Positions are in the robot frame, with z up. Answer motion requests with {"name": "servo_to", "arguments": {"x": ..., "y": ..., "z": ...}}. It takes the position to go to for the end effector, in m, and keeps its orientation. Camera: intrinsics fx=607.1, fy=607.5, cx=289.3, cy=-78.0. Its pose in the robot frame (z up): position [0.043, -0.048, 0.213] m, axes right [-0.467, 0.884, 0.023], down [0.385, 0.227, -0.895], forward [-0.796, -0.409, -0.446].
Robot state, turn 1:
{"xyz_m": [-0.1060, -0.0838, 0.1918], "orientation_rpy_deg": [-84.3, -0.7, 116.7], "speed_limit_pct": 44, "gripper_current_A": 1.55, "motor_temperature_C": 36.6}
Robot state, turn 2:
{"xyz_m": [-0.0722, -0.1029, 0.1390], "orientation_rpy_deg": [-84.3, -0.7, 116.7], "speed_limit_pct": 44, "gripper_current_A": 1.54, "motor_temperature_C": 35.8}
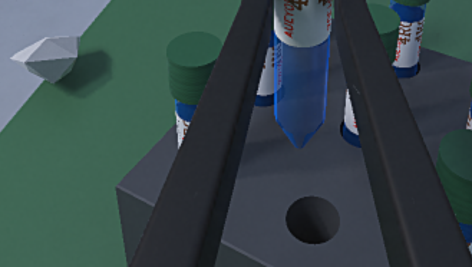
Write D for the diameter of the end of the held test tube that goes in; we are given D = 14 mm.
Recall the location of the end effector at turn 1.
[-0.1060, -0.0838, 0.1918]

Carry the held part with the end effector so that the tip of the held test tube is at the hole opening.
{"name": "servo_to", "arguments": {"x": -0.0737, "y": -0.0979, "z": 0.1080}}

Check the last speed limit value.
44%
